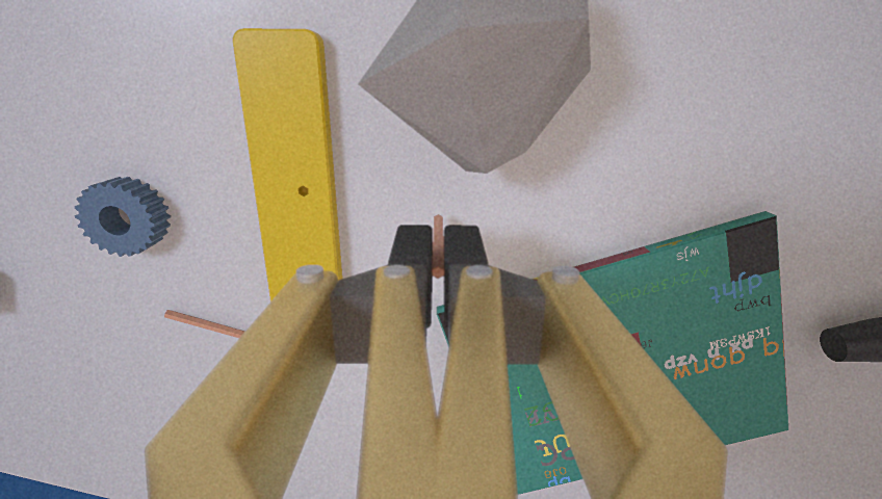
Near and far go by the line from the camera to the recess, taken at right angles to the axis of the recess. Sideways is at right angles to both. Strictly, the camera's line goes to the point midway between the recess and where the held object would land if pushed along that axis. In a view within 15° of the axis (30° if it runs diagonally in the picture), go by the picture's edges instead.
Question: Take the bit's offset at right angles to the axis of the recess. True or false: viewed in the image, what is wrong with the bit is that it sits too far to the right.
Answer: True
